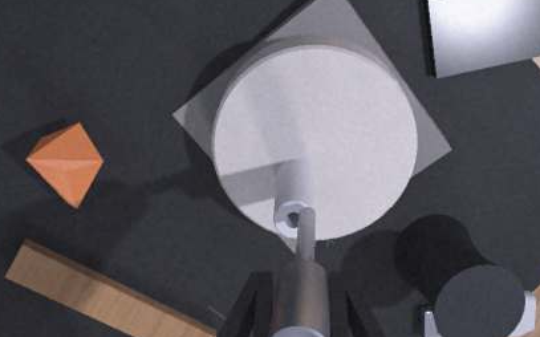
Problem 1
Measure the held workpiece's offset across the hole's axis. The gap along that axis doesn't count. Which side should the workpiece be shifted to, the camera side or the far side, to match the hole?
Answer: The far side, 3.6 mm.
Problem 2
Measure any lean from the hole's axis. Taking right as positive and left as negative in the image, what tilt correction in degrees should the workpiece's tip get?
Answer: -2°
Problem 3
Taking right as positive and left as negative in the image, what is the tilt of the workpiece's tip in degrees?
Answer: 2°
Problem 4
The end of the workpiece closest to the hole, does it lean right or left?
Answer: It leans right.
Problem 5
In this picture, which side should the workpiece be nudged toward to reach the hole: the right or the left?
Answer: It should be nudged toward the left.
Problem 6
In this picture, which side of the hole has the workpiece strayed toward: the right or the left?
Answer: It has strayed toward the right.
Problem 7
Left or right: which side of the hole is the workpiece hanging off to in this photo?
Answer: right
